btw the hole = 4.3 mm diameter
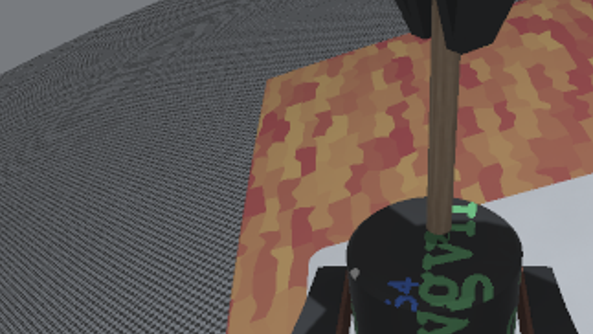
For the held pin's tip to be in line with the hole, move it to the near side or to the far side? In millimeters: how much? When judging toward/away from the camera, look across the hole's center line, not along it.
Far side, 1 mm

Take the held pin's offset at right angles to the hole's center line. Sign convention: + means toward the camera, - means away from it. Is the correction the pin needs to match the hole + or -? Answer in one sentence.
The correction is -.

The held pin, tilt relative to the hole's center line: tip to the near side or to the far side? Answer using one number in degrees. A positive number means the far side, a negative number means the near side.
+3.0

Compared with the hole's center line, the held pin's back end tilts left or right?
Right

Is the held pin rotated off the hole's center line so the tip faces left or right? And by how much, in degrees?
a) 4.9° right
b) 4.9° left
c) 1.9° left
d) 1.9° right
c

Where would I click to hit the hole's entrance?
(437, 236)

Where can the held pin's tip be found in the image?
(438, 228)

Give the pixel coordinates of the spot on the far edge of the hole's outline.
(437, 228)

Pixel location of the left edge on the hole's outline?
(424, 236)

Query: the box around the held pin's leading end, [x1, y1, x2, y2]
[428, 221, 448, 234]

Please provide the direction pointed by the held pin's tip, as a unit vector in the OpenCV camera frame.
[-0.03, 0.74, 0.67]

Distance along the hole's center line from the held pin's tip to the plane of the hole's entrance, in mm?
3 mm

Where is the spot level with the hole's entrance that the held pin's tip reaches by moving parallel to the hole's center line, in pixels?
(438, 240)
